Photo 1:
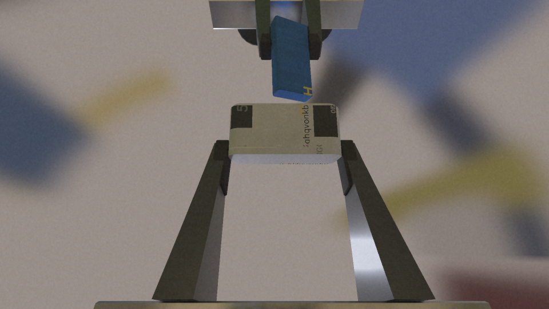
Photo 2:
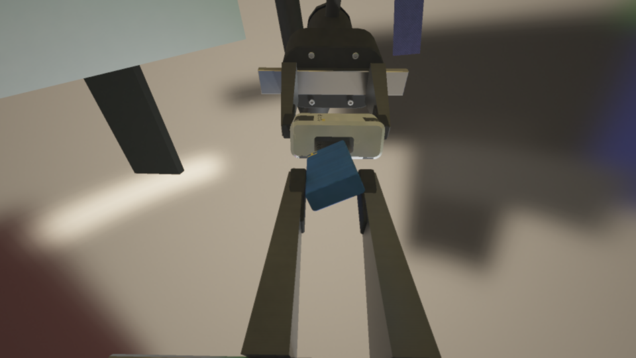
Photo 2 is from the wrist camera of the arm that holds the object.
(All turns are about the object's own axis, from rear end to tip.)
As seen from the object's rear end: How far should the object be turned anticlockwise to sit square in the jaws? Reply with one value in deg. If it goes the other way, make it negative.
-24
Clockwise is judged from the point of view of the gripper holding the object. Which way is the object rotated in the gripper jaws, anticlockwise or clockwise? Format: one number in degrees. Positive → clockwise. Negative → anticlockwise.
-24
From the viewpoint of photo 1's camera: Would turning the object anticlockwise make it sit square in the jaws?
yes
